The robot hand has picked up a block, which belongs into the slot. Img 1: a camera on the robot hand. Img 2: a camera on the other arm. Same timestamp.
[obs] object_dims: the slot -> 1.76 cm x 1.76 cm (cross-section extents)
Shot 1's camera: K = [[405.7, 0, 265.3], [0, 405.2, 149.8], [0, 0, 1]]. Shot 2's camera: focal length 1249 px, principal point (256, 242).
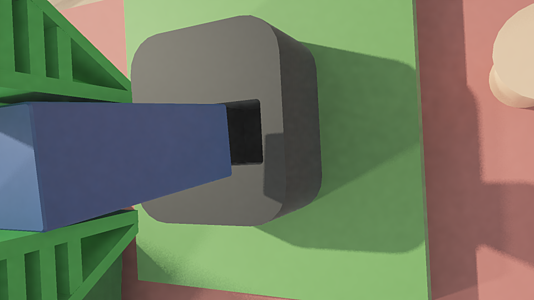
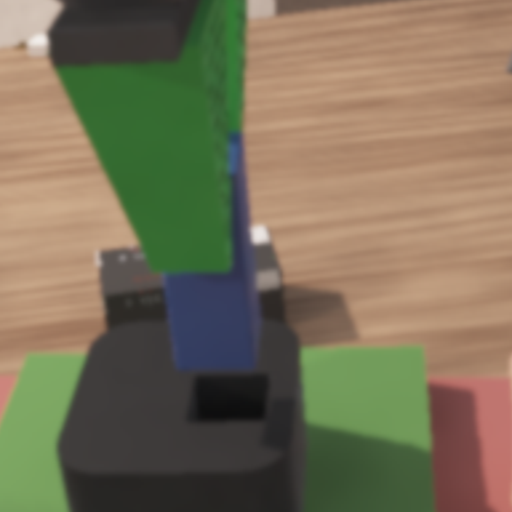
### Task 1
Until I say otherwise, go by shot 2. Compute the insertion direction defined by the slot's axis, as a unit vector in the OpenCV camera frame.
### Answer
[0.08, 0.87, 0.49]
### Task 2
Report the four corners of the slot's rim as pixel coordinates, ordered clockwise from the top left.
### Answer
(194, 375), (270, 373), (265, 421), (184, 422)
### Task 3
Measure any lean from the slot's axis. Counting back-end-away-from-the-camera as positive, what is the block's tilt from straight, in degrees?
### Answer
-4 degrees
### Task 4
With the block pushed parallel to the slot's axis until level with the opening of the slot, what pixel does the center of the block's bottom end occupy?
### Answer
(226, 403)
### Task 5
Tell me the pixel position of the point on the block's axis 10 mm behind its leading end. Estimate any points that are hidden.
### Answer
(215, 308)
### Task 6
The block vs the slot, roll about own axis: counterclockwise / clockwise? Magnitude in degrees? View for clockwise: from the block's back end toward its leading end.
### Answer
0°
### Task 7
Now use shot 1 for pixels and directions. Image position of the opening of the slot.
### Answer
(233, 133)
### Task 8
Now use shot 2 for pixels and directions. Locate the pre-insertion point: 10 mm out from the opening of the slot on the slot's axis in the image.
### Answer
(224, 360)
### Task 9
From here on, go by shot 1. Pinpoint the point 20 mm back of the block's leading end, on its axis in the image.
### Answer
(141, 150)
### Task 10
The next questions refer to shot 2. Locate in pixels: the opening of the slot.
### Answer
(228, 397)
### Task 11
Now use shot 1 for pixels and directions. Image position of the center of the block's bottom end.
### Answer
(199, 142)
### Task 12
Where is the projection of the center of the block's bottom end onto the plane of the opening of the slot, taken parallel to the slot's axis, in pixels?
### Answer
(232, 141)
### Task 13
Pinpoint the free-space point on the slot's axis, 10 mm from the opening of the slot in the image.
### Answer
(212, 133)
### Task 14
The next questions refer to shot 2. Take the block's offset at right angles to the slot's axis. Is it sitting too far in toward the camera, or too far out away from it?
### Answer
Too far in toward the camera
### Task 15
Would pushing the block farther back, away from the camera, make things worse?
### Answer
No
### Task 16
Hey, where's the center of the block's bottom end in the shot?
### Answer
(219, 345)
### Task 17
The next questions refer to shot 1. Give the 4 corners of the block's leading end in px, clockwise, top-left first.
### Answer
(167, 110), (226, 103), (232, 176), (174, 177)
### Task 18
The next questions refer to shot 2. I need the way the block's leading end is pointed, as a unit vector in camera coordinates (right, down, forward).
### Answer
[0.08, 0.83, 0.56]
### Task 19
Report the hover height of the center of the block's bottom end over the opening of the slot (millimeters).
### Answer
16
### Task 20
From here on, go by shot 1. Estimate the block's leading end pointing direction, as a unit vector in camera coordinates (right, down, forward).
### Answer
[0.43, -0.10, 0.90]
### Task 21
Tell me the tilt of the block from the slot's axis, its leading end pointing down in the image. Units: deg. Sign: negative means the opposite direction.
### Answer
-4
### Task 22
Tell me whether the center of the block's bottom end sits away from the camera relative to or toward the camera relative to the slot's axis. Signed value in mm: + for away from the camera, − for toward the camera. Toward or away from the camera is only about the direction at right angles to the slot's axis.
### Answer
0
